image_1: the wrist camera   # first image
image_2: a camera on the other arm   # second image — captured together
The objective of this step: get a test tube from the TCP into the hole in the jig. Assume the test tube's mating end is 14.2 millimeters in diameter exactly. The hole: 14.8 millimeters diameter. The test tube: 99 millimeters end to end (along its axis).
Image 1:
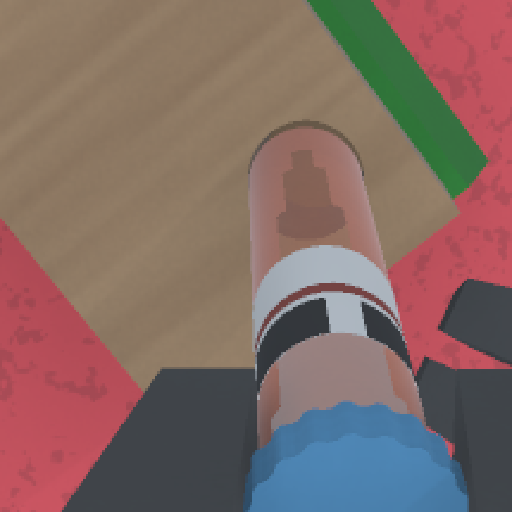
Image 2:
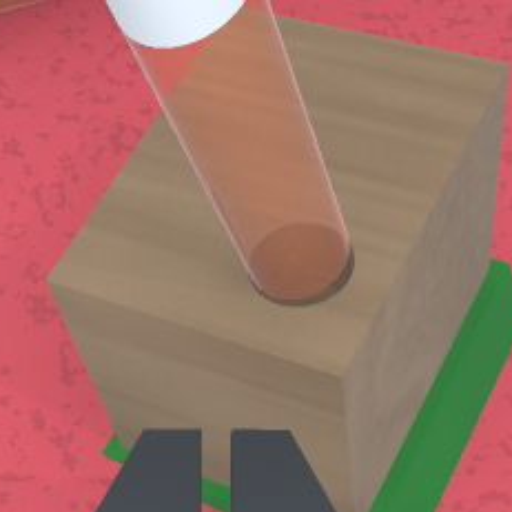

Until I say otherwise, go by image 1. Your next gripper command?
Tilt the test tube's rear end 3.8° left and 11.0° up in the image, pivoting on its tip. Then push it straight in.
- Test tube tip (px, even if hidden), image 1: (305, 182)
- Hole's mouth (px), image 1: (305, 180)
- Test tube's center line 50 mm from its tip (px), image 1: (325, 318)
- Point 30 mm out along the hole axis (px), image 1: (297, 202)
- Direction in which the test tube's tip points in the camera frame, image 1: [-0.06, -0.45, 0.89]
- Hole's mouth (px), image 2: (300, 263)
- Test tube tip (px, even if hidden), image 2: (299, 256)
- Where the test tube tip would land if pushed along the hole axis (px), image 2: (300, 263)
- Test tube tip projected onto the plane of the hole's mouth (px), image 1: (305, 181)

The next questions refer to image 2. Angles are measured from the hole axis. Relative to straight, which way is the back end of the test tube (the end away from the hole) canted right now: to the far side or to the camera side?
Camera side
